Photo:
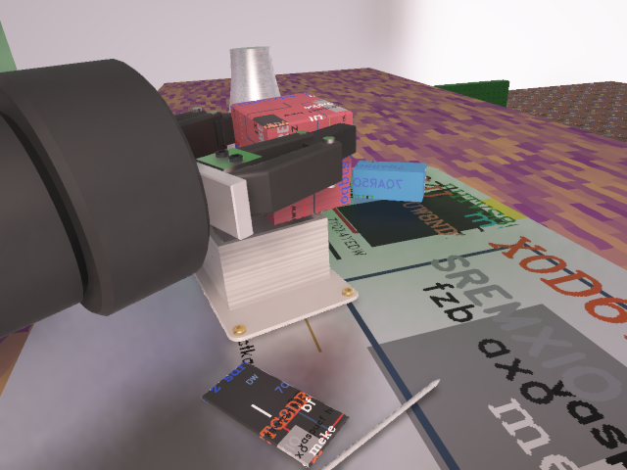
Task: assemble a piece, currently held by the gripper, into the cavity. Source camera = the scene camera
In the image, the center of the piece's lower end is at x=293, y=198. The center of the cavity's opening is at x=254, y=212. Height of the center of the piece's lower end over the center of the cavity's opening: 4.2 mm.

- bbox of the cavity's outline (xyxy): [198, 189, 316, 240]
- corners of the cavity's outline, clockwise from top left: x=198, y=207, x=278, y=189, x=316, y=216, x=224, y=240
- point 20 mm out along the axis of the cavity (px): x=250, y=175
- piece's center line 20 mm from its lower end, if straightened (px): x=290, y=162
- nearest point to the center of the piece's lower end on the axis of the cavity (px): x=253, y=204
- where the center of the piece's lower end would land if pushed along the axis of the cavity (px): x=294, y=205
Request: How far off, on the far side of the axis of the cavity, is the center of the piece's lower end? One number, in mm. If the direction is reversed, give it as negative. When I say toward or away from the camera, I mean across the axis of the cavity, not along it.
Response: 3.2
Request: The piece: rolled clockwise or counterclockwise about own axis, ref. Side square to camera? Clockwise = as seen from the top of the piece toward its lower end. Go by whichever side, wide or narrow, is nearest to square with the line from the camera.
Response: counterclockwise
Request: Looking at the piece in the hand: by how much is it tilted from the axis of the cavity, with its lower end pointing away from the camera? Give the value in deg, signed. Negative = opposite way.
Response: 5.4
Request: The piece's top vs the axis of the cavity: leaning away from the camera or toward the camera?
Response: toward
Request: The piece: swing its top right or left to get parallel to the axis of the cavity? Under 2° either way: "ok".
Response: ok
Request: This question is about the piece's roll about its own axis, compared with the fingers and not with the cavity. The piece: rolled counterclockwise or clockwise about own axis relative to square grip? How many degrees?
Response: 15.9° clockwise
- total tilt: 5.6°
